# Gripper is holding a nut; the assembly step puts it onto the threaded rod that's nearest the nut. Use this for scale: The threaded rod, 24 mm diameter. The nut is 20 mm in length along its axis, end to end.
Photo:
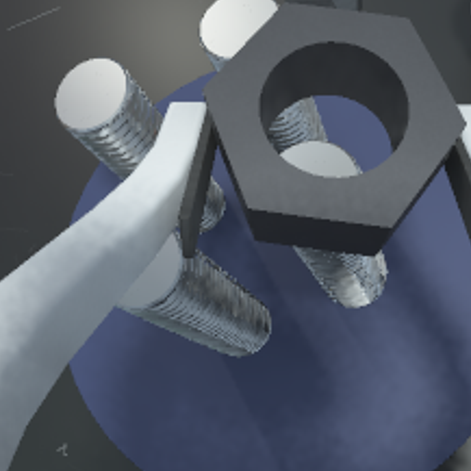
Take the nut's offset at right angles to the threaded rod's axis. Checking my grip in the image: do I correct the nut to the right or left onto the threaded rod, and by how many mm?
Left, 5.8 mm
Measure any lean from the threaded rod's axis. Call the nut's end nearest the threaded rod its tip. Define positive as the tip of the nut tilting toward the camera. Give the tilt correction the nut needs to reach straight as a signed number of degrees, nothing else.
6
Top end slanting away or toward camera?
toward
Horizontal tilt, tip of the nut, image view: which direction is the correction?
Right
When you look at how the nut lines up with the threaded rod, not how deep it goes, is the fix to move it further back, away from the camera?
Yes
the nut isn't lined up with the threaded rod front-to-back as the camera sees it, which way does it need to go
back, away from the camera
